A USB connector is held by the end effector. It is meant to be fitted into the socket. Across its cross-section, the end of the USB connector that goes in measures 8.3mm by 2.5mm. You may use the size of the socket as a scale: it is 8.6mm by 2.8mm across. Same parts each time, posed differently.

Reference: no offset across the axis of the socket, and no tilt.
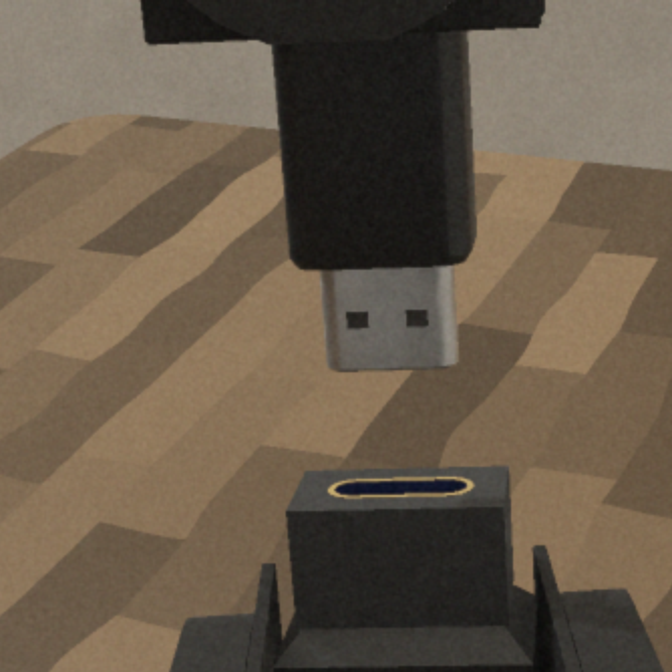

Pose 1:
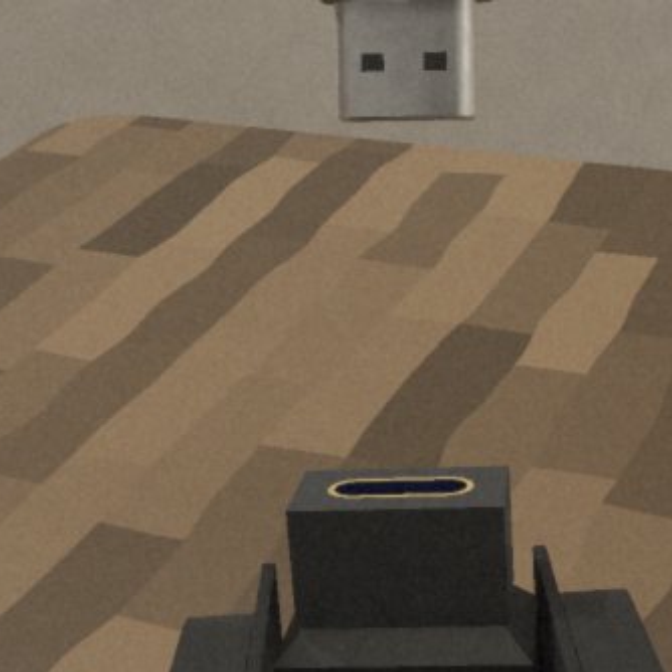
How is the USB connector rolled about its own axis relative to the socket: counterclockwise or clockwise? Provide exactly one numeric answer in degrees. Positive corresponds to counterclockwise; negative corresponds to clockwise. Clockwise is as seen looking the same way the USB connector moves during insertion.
0
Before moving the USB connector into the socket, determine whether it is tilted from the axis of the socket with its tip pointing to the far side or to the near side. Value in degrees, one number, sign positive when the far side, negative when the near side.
-8
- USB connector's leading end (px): (407, 121)
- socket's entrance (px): (400, 487)
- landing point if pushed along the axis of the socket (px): (428, 487)
